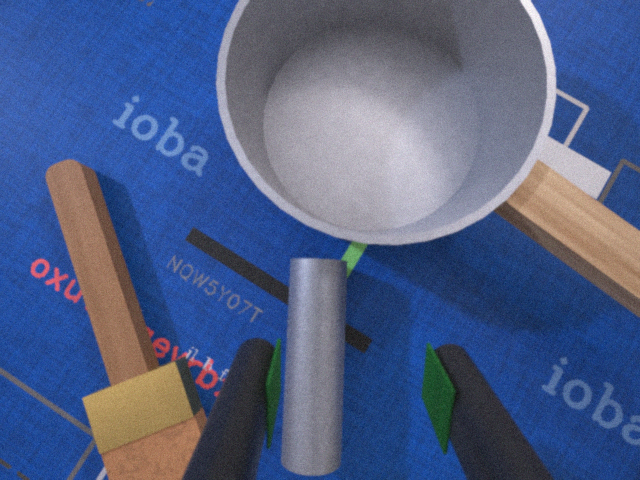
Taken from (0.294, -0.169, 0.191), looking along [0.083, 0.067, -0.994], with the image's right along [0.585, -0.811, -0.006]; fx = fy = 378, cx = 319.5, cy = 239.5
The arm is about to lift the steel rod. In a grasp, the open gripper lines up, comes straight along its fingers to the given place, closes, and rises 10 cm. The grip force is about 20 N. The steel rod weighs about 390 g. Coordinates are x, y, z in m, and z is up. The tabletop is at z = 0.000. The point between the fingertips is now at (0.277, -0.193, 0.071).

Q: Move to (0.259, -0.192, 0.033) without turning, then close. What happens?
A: The fingers miss it, and close on air.

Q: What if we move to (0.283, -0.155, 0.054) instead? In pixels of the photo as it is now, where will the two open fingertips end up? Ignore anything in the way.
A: (211, 279) and (332, 282)

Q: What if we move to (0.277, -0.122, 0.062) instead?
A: (119, 236) and (246, 239)
